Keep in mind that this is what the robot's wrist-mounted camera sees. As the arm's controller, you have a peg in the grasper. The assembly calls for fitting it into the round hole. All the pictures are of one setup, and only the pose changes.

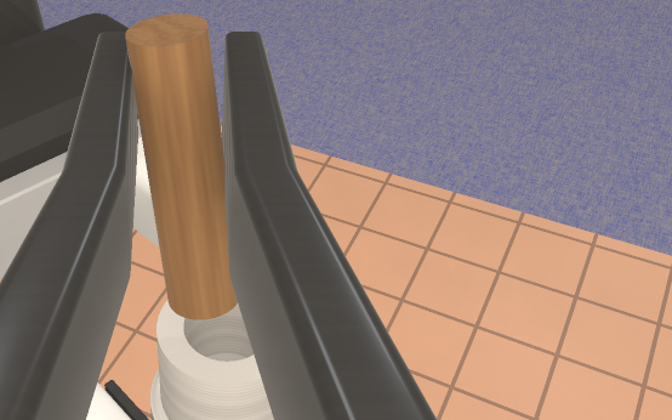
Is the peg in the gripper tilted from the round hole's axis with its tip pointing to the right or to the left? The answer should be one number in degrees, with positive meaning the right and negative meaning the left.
6
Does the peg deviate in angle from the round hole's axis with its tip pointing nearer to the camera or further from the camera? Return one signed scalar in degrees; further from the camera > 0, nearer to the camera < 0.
-9
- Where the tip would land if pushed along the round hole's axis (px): (204, 326)

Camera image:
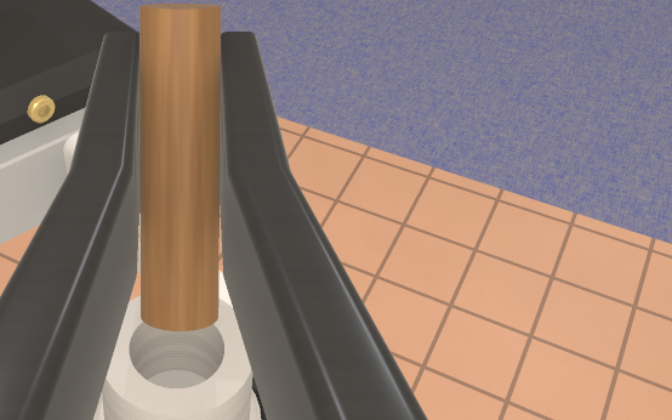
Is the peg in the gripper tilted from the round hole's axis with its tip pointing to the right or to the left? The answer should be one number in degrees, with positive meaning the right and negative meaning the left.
0
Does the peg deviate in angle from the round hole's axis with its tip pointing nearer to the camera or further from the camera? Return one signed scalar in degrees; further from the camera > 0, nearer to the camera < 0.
-28
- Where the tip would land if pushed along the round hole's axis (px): (179, 329)

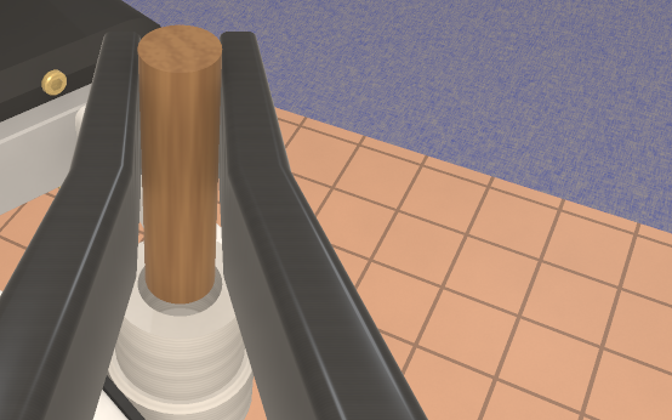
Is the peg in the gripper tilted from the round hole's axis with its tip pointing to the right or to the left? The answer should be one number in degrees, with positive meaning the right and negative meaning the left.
0
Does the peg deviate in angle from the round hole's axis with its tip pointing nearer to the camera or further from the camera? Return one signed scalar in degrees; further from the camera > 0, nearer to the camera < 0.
0
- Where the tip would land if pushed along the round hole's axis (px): (180, 282)

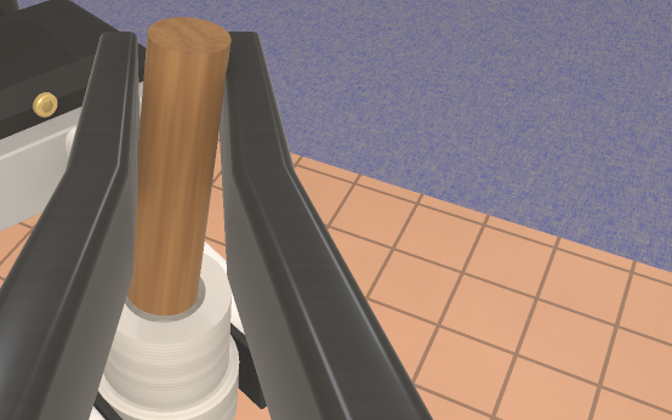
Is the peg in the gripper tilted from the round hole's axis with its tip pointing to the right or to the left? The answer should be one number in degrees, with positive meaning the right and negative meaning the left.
-5
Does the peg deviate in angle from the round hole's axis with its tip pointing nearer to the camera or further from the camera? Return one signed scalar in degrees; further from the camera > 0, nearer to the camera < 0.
-5
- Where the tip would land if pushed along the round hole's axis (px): (162, 314)

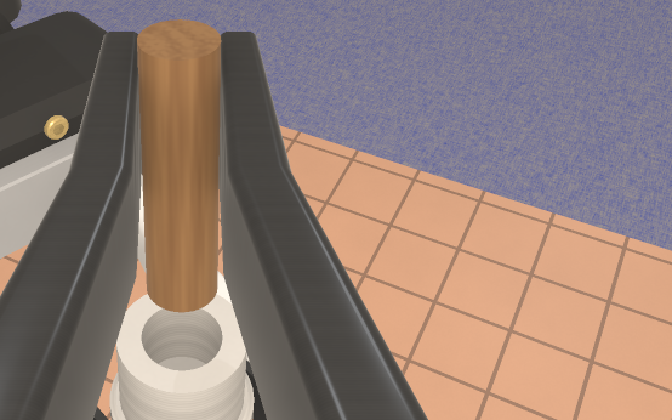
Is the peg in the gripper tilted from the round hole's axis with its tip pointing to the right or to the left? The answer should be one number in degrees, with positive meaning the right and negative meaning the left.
1
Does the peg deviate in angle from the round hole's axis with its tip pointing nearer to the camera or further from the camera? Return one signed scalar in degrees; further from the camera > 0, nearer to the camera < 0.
-5
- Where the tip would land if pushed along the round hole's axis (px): (182, 345)

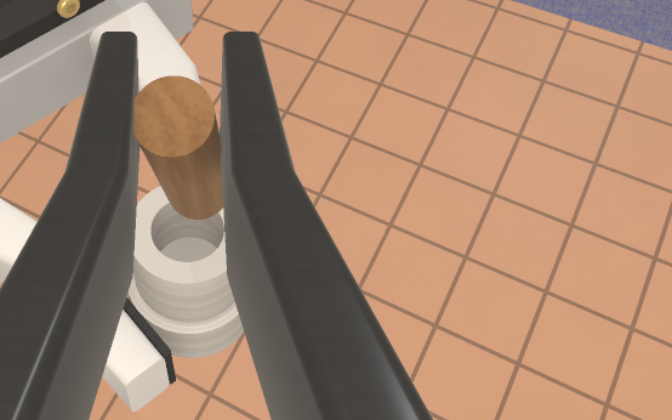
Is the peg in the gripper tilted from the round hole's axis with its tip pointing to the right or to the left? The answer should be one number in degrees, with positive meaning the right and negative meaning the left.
4
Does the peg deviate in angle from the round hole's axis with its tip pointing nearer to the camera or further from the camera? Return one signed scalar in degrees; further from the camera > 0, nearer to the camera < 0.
21
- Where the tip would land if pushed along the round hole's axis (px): (199, 224)

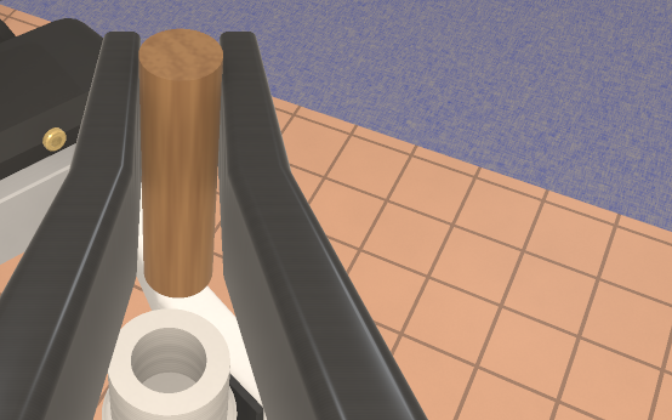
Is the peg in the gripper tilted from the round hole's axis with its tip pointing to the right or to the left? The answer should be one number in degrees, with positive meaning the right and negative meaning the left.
-1
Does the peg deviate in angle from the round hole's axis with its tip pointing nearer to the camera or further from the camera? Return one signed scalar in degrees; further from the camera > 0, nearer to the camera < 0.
0
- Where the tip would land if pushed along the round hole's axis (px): (178, 361)
